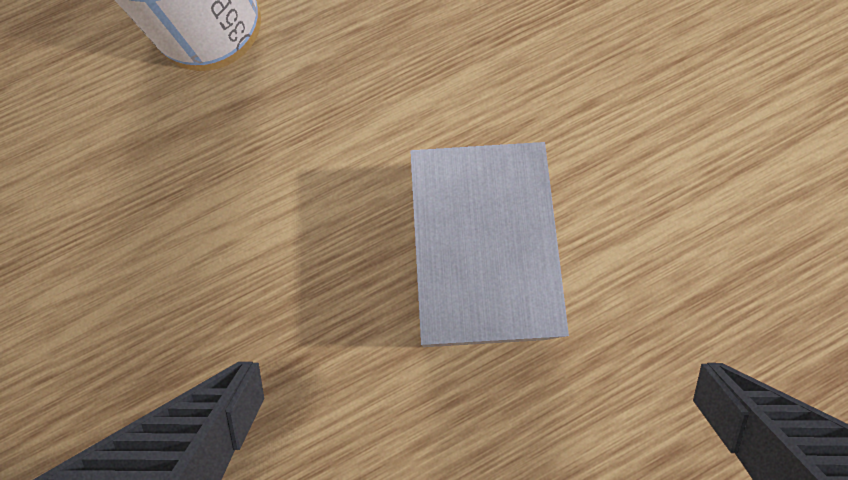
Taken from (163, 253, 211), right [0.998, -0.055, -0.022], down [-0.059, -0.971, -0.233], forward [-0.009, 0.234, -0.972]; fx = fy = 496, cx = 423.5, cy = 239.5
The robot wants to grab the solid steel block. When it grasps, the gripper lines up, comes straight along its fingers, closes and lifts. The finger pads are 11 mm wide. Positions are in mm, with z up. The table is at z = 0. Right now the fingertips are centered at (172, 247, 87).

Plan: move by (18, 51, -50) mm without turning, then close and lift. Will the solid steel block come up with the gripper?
Yes.

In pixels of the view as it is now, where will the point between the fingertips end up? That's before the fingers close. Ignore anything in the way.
(502, 226)

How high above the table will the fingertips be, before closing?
37 mm

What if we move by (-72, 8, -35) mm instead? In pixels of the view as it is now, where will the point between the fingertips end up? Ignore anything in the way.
(237, 363)

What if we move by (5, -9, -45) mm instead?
(483, 402)
